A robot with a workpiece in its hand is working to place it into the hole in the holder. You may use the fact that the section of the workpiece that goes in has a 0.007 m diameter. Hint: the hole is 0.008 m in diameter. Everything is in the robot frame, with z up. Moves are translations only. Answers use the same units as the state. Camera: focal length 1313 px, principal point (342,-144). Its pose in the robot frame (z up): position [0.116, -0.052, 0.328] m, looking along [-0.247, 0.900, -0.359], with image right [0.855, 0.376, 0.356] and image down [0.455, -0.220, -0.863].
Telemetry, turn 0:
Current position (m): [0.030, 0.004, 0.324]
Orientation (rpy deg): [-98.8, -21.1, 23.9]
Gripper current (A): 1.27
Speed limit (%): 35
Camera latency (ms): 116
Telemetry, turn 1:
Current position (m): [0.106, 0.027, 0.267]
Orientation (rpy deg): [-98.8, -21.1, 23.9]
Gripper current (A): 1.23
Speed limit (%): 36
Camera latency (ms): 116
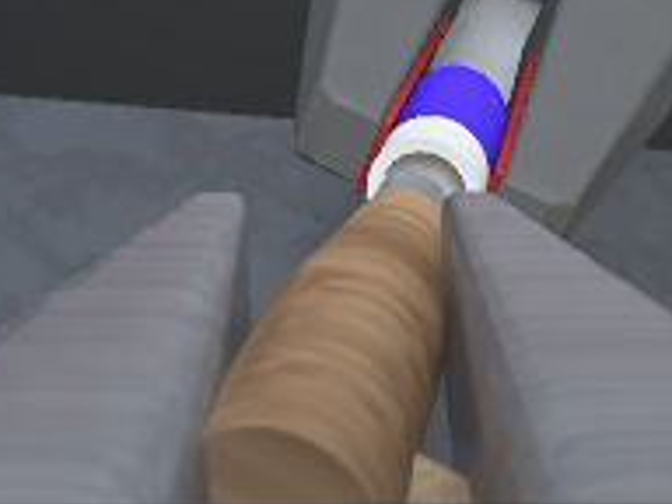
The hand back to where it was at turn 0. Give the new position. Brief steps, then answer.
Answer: Now at [0.106, 0.027, 0.267]
Move by [-0.076, -0.023, 0.057]
x: 0.106 - 0.076 = 0.030
y: 0.027 - 0.023 = 0.004
z: 0.267 + 0.057 = 0.324
Answer: [0.030, 0.004, 0.324]
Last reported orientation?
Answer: [-98.8, -21.1, 23.9]
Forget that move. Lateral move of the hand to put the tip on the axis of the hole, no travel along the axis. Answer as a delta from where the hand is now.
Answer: [0.001, 0.000, -0.003]
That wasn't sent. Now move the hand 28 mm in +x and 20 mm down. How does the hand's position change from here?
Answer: [0.028, 0.000, -0.020]
